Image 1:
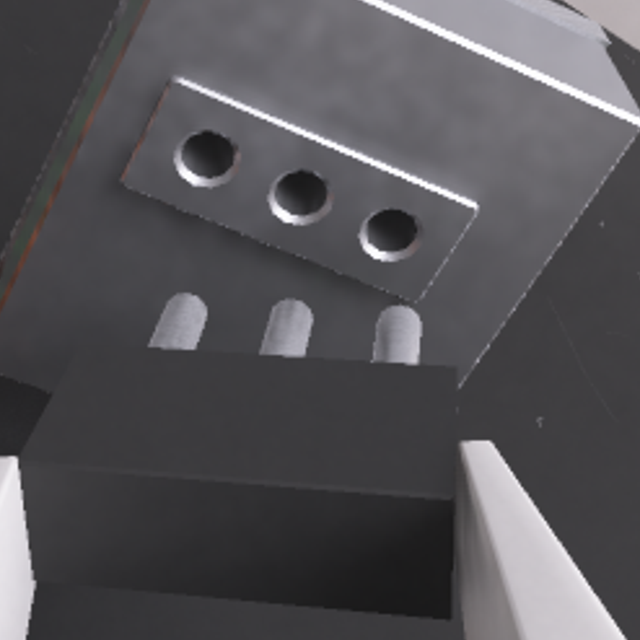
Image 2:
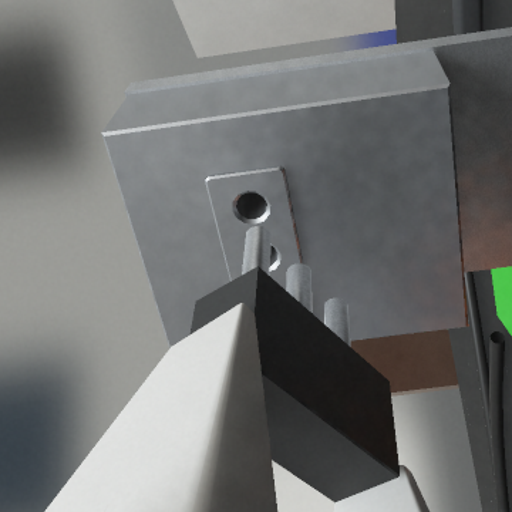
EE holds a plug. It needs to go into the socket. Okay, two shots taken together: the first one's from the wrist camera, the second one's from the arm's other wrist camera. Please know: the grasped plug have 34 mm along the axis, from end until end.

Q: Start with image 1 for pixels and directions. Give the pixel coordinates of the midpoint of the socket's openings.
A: (301, 197)

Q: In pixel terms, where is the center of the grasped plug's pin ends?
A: (291, 317)

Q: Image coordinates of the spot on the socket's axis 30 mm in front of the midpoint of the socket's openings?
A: (306, 371)

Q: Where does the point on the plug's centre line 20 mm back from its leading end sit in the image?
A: (261, 433)

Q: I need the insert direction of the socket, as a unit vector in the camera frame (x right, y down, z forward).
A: [-0.01, -0.42, 0.91]

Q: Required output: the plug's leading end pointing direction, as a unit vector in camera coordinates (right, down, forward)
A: [0.15, -0.33, 0.93]

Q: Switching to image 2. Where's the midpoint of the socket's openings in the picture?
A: (262, 257)

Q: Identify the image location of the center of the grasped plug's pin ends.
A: (299, 272)

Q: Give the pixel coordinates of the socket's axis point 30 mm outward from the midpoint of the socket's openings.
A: (249, 360)

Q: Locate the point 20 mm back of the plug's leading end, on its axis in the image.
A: (298, 360)

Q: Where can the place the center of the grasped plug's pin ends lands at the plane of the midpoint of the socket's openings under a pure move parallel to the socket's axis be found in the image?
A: (300, 240)

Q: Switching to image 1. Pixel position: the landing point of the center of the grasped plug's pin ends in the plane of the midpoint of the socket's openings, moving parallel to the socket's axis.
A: (290, 259)

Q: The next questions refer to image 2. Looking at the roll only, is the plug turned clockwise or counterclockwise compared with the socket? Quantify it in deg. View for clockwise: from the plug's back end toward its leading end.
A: 28 deg counterclockwise

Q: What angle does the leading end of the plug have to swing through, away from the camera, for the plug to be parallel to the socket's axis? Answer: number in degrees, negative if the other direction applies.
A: 10

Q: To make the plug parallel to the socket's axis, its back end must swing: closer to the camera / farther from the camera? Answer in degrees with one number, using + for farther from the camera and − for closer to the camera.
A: -10

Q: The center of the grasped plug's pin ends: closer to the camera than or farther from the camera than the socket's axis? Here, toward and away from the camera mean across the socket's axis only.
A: closer

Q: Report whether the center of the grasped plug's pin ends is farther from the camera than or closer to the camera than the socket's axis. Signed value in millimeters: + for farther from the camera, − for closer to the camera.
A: -4.8
